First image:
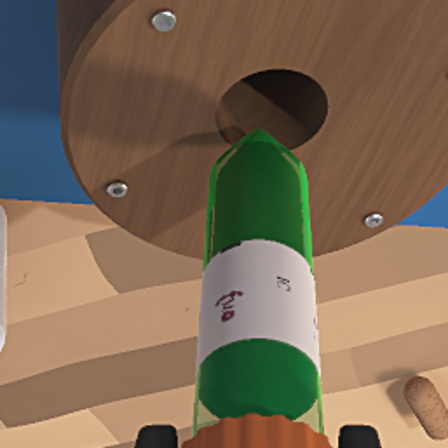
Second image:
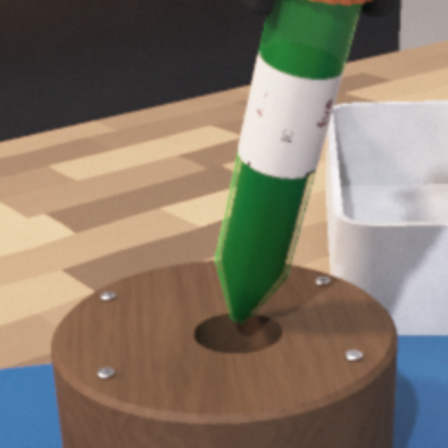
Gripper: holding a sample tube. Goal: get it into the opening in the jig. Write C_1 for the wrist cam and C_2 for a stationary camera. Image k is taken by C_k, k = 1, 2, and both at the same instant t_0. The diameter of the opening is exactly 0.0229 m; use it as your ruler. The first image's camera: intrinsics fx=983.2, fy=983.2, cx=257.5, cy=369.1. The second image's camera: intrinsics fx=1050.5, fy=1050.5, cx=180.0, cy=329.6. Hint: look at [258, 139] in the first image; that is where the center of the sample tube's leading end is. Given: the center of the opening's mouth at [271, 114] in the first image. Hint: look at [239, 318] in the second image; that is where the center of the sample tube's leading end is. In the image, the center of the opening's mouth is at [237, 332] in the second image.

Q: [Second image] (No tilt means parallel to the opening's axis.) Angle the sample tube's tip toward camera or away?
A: toward
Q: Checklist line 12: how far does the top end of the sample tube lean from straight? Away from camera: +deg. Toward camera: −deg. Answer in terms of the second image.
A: -10.9°
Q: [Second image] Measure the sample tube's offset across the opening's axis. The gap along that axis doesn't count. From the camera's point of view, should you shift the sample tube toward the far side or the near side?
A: The near side
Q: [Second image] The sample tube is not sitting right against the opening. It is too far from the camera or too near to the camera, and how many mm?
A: Too far from the camera, by 6.4 mm.
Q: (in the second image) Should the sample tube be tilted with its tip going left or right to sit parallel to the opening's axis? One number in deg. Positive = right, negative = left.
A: +12.2
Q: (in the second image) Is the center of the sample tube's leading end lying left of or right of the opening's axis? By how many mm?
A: right, 0.5 mm
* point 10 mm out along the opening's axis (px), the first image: [278, 150]
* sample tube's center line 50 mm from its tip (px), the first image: [258, 292]
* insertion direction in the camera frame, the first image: [-0.13, -0.84, 0.53]
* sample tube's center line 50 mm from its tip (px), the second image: [279, 150]
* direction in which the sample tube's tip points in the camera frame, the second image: [-0.15, 0.78, 0.61]
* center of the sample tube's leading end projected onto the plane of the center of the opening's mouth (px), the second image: [239, 321]
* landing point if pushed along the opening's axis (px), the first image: [257, 136]
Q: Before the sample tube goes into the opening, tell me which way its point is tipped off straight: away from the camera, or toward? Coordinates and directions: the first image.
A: Away
